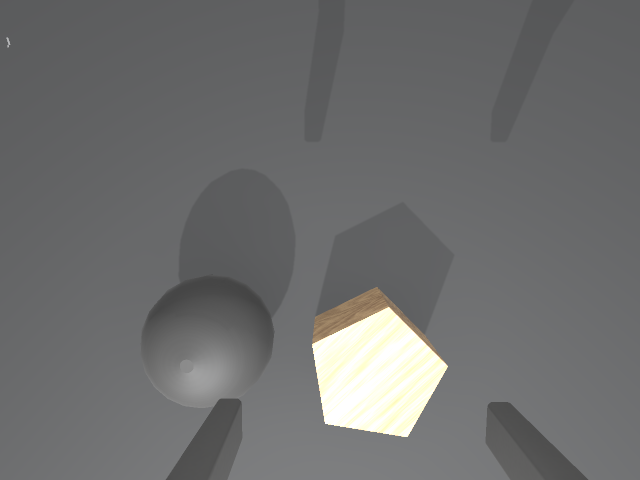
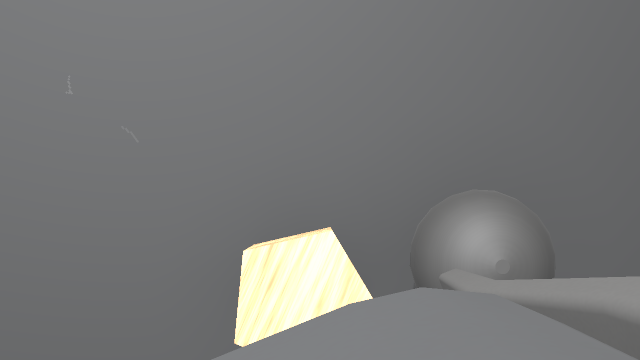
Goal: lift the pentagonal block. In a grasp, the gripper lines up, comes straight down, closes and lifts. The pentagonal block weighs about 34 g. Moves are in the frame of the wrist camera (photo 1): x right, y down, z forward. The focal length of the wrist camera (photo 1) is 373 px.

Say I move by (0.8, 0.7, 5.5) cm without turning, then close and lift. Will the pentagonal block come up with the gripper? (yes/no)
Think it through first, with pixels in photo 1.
Open fingertips: (289, 372) and (445, 374)
Their height above the table: 2.0 cm
Way in: clear.
The fingers overlap it by 1.3 cm from their tips.
Width at the pads: 4.6 cm
Once gripped, the pads press on it about 20° from head-on.
Weight: about 34 g
Center of mass: (370, 357), 0.5 cm horizontally from the middle of where it's gripped
The pads can hold that.
Answer: yes

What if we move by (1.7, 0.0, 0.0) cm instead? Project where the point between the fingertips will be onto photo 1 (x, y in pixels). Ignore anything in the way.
(429, 422)

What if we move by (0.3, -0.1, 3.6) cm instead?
(360, 370)

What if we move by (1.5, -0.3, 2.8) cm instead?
(398, 374)

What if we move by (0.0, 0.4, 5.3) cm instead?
(348, 367)

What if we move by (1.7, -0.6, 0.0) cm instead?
(427, 401)
